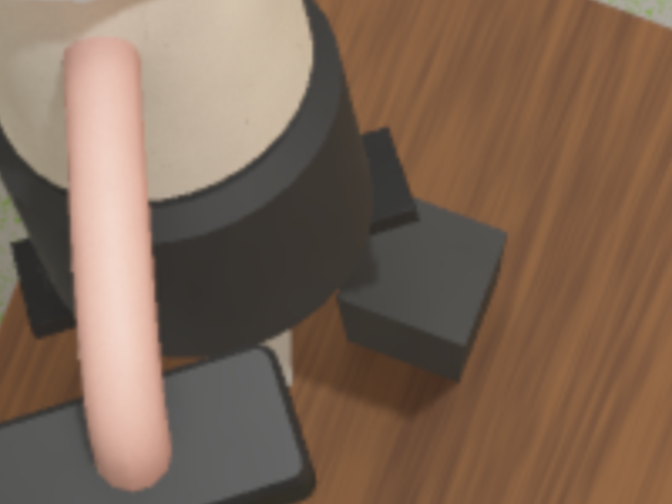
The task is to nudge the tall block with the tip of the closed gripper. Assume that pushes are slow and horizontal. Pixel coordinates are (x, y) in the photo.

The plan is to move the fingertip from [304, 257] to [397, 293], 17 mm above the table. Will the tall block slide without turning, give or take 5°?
Yes

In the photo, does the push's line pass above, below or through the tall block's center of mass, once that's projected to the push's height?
Through it

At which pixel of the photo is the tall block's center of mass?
[422, 290]

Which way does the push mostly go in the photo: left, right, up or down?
right
